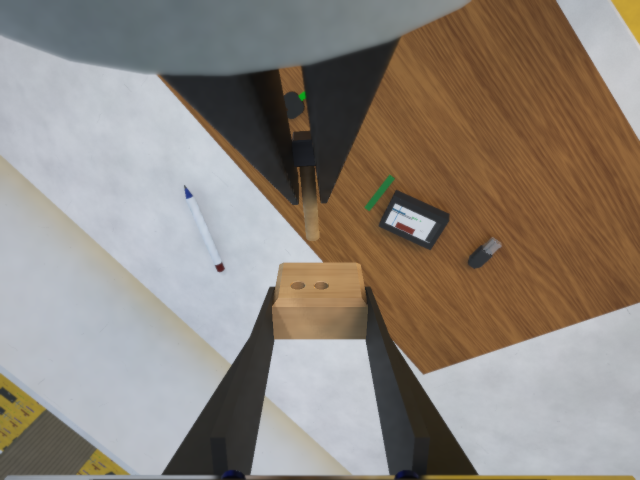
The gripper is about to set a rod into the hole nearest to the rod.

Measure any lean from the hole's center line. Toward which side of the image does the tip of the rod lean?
Right
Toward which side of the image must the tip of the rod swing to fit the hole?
Left
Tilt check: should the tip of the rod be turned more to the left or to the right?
left
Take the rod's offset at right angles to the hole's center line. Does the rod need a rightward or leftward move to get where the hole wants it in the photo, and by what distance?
Rightward, 3.4 mm
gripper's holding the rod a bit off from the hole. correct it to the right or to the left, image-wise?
to the right
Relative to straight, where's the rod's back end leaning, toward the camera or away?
It's leaning toward the camera.
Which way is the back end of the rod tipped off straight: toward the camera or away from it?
The back end is tipped toward the camera.
